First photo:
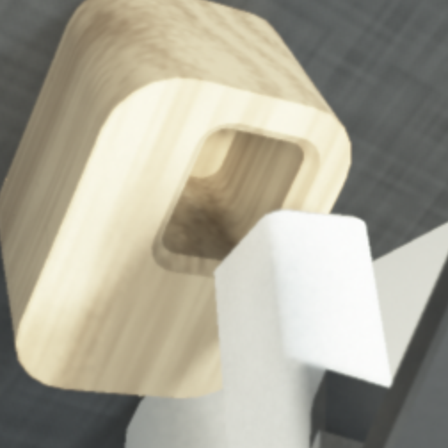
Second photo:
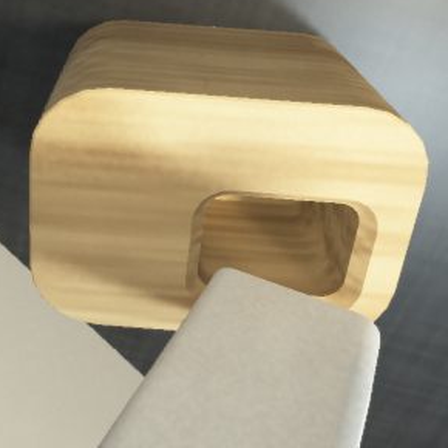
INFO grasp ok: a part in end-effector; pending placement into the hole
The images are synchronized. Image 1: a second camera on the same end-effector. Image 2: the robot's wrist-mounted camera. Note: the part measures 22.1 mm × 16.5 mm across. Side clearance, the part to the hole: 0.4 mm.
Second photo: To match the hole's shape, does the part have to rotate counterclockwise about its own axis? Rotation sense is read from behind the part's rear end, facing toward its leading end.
no

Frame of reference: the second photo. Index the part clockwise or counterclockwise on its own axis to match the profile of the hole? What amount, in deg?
5° clockwise

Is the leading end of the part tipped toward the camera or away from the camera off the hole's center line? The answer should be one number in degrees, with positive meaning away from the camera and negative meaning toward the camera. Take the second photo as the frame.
+10

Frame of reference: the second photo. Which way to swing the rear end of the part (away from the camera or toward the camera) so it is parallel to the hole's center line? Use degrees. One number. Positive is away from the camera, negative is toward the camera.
+10

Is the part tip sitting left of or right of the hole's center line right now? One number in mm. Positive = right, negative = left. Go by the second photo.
-1.7

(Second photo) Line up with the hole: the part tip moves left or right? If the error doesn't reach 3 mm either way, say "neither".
neither

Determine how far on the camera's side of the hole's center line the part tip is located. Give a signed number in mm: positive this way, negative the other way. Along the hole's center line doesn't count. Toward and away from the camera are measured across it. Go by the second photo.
-5.2

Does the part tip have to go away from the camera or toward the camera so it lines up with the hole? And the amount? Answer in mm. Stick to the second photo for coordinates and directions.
5.2 mm toward

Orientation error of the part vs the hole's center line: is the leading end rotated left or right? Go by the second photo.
right

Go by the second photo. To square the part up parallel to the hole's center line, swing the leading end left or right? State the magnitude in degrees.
27° left
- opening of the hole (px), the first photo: (237, 205)
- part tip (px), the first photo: (287, 245)
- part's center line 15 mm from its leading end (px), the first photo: (299, 343)
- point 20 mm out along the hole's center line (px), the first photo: (276, 286)
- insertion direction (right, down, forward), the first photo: [-0.38, -0.40, 0.83]
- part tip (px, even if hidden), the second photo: (289, 334)
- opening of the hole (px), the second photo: (279, 256)
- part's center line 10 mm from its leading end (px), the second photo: (265, 390)
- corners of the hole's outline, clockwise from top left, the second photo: (208, 200), (368, 212), (344, 307), (196, 296)
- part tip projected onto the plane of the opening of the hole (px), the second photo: (275, 285)
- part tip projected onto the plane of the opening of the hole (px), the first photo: (269, 209)
